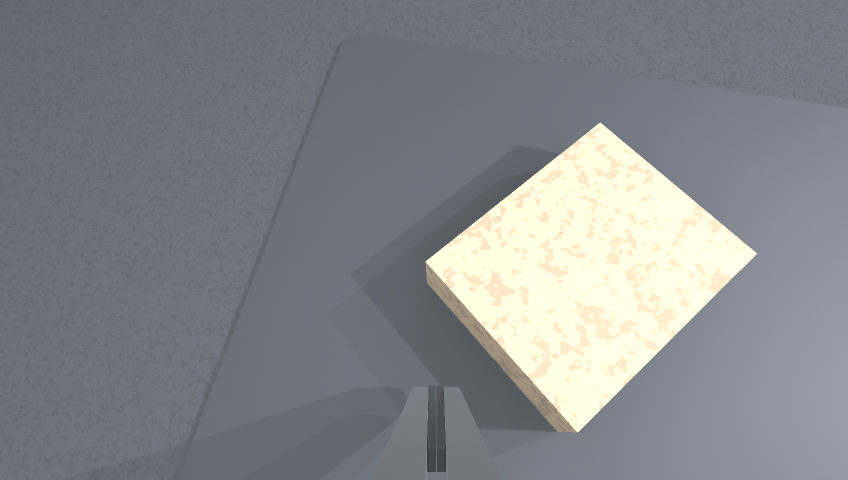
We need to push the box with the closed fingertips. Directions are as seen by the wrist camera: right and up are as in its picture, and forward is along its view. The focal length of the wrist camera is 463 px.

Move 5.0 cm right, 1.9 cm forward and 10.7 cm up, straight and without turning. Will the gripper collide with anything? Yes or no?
Yes
